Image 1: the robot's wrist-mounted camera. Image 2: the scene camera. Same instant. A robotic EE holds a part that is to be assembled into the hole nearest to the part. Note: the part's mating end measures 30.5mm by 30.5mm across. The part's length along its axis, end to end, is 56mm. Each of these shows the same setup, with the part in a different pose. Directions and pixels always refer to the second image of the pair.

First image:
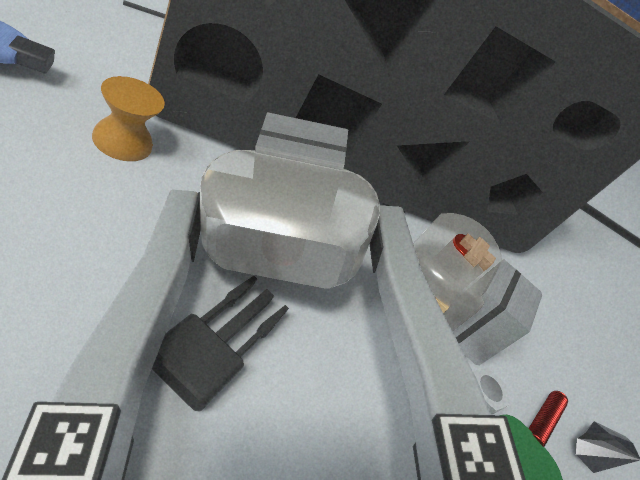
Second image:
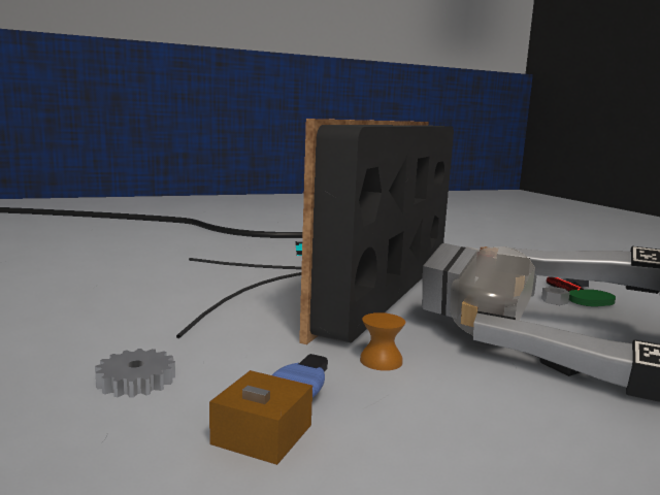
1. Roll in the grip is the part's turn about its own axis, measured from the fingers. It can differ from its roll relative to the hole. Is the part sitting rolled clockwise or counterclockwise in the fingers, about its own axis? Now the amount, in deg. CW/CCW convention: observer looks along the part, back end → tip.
clockwise, 3°
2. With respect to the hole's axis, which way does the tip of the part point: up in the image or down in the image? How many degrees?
up, 5°
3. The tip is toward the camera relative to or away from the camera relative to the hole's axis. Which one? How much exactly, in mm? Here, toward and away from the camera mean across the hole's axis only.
toward, 11.8 mm
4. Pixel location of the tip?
(431, 275)
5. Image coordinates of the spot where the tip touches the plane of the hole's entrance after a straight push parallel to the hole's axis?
(387, 268)
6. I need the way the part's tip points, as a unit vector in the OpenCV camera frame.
[-0.85, -0.20, 0.48]
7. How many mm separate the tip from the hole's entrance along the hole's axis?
28.1 mm

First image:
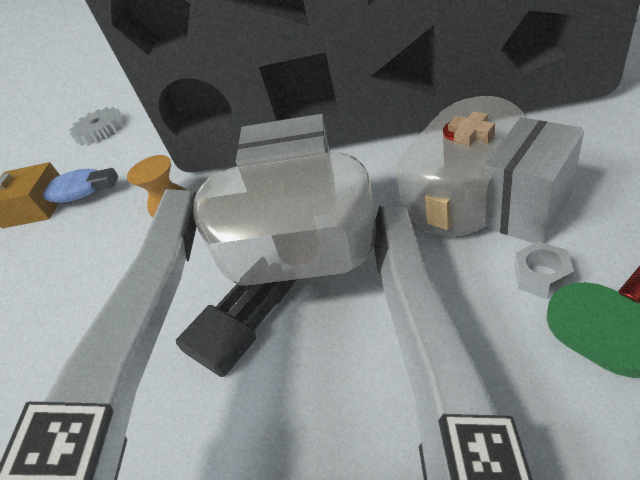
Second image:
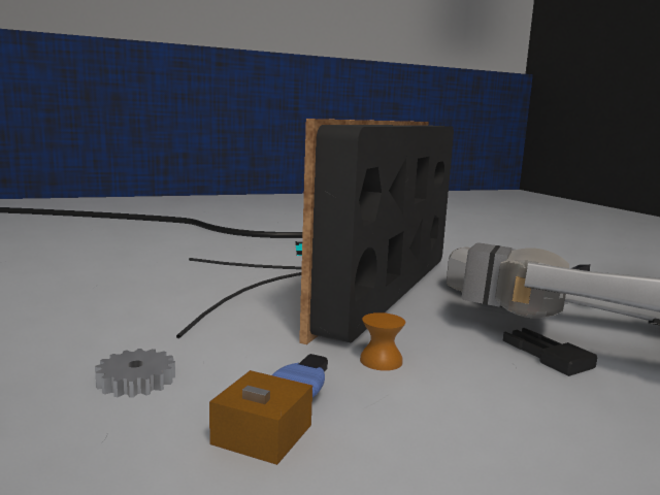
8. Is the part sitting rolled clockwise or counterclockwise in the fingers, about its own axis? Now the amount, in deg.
counterclockwise, 17°
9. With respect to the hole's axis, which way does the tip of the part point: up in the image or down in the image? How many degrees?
up, 1°
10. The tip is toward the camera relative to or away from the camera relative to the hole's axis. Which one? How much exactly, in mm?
toward, 1.9 mm
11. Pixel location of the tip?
(468, 270)
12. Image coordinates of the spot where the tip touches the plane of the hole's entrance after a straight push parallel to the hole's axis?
(393, 259)
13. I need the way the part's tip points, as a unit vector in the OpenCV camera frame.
[-0.92, -0.15, 0.36]
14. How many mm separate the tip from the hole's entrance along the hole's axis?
47.9 mm

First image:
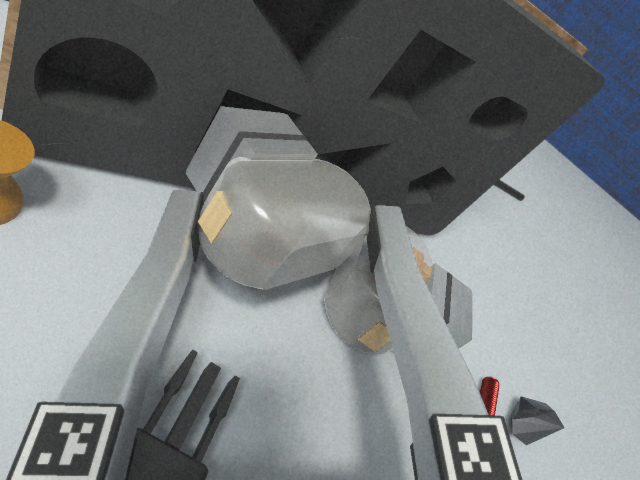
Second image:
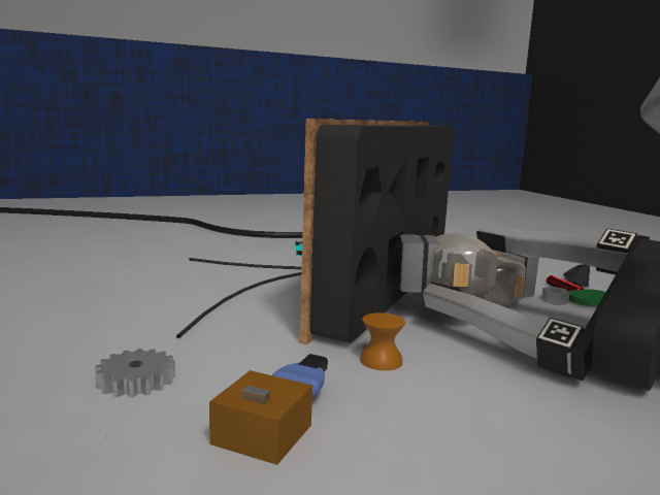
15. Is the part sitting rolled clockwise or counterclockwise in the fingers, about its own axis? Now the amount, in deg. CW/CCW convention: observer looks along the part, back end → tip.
clockwise, 33°
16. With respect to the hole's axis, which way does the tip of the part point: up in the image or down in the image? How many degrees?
down, 6°
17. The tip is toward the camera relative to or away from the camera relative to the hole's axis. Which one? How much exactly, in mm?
toward, 5.8 mm
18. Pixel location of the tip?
(400, 261)
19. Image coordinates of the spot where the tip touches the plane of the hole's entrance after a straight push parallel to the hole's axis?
(391, 260)
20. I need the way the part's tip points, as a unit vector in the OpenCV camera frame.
[-1.00, -0.04, 0.06]
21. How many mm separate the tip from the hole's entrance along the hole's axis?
5.6 mm

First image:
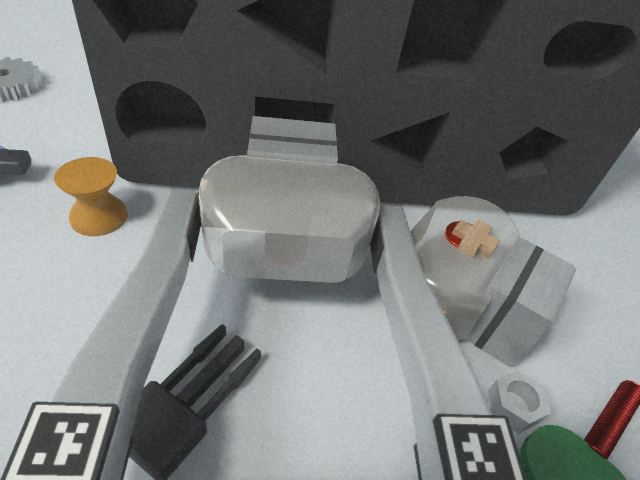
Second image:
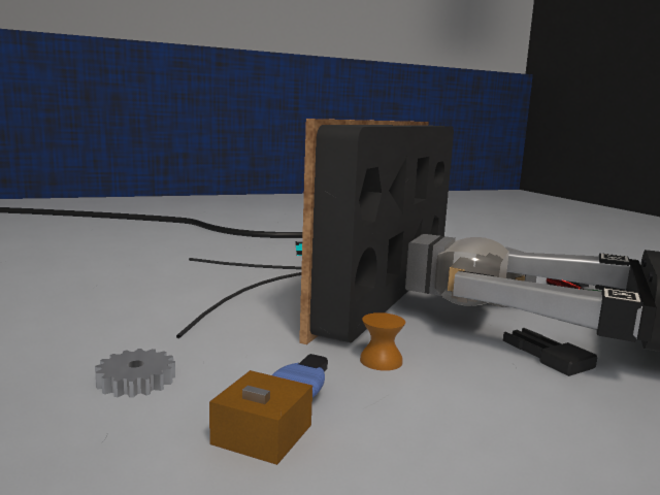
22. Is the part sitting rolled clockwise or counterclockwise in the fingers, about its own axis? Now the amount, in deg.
0°
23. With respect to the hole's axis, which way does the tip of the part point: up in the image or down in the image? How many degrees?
0°
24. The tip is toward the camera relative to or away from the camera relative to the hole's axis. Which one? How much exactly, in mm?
0.0 mm
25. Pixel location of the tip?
(413, 260)
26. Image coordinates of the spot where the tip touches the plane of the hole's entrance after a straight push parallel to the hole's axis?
(394, 258)
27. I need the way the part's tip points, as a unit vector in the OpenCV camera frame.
[-0.91, -0.13, 0.39]
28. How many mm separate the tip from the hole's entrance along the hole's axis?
12.5 mm
